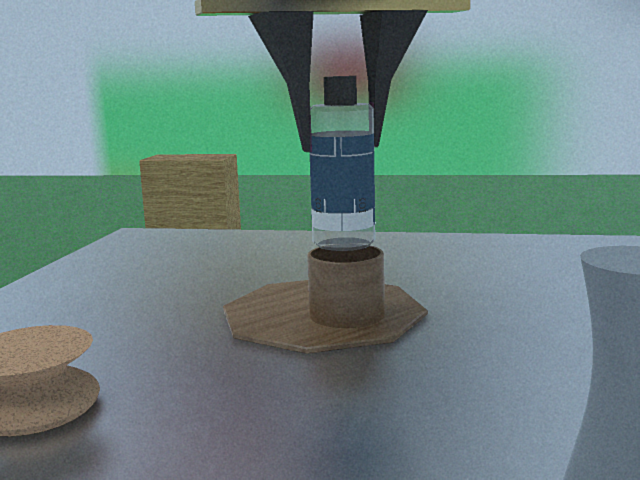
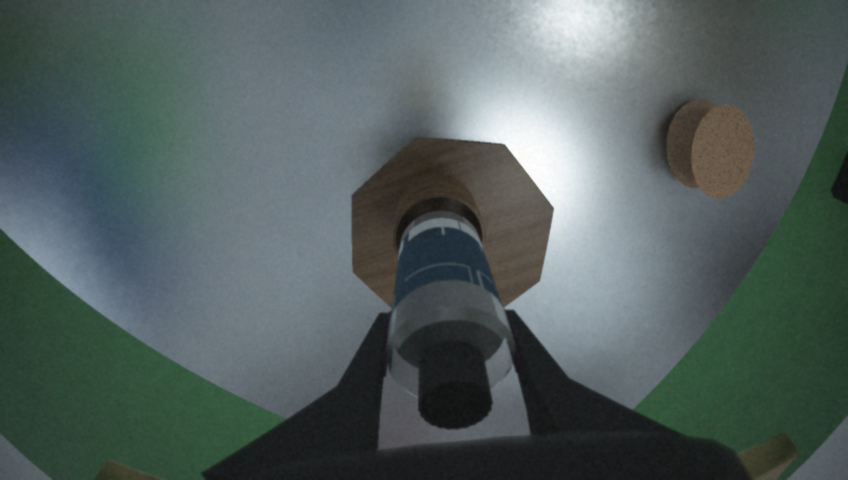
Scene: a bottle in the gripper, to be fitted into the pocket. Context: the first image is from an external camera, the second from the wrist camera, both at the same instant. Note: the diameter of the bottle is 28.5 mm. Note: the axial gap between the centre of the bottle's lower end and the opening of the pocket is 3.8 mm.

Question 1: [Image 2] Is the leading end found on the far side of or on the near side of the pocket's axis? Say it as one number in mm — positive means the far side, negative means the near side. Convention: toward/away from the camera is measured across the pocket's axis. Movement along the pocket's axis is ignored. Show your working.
Image 2: leading end at [440, 246], pocket at [439, 238]
Image 1: leading end at [343, 243], pocket at [345, 252]
Let g be the gap along the axis, d the offset away from image 2's camera, and s the offset to the right in image 2
s ≈ 0.0 mm
In image 2 it looks 2.9 mm out along the axis: 0.39 g + 0.92 d = 2.9
In image 1 it looks 4.0 mm out along the axis: 0.97 g + 0.24 d - 0.11 s = 4.0
Solving: g = 3.7 mm, d = 1.6 mm
=> 1.6
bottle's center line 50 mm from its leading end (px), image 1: [341, 133]
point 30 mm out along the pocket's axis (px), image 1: [344, 187]
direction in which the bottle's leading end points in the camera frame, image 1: [0.03, 0.97, 0.23]
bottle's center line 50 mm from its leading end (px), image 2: [448, 331]
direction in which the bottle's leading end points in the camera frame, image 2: [0.00, -0.39, 0.92]
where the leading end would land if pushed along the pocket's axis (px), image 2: [439, 242]
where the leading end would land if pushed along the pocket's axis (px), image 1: [344, 252]
